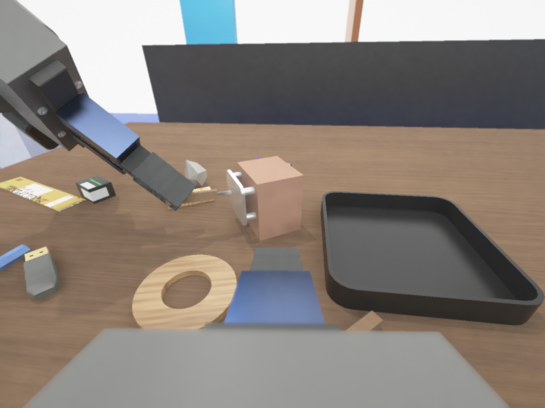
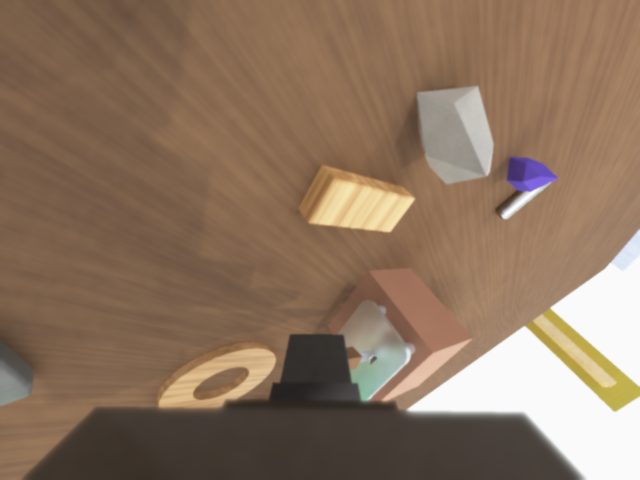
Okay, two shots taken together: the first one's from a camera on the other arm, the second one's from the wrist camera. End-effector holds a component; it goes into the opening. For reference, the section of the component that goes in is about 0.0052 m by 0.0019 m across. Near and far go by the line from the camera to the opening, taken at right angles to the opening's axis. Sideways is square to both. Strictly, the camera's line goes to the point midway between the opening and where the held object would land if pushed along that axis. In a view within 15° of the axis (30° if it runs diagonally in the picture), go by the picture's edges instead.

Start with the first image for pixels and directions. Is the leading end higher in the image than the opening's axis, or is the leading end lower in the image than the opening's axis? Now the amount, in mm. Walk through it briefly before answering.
Leading end at (231,192), opening at (233,189)
Gap along the axis ≈ 1.7 mm
Pushed straight in, it lands at (233,191)
Its miss has a component of 1.9 px toward the bottom of the picture
Scale that way ≈ 1.31 px/mm
Offset = 1.9 / 1.31 = 1.5 mm
Answer: 1.5 mm lower

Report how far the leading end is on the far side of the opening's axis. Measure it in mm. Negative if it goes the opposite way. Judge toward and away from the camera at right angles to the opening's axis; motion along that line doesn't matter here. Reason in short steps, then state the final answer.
The first image: leading end at (231,192), opening at (233,189)
The second image: leading end at (368,354), opening at (372,359)
Let g be the gap along the axis, d the offset away from the first image's camera, and s the offset downward in the first image
s ≈ 1.5 mm
In the first image it looks 2.0 mm out along the axis: 0.98 g + 0.21 d = 2.0
In the second image it looks -2.3 mm across the axis (down is positive): -0.74 d - 0.67 s = -2.3
Solving: g = 1.7 mm, d = 1.7 mm
Answer: 1.7

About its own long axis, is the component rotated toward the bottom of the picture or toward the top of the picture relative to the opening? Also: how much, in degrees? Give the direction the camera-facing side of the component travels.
15° up

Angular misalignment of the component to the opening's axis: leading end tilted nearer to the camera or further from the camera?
nearer

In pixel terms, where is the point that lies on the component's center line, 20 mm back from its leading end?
(204,195)

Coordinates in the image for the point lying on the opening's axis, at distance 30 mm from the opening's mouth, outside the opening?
(192,197)

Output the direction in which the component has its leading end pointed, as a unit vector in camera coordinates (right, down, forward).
[0.97, -0.14, 0.21]

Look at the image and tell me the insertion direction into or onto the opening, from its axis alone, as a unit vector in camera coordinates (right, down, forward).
[0.91, -0.22, 0.35]

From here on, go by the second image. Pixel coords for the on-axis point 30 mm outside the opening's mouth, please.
(322,375)

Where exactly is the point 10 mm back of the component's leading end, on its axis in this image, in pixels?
(355,357)

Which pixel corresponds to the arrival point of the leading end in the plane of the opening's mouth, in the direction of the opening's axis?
(370,354)
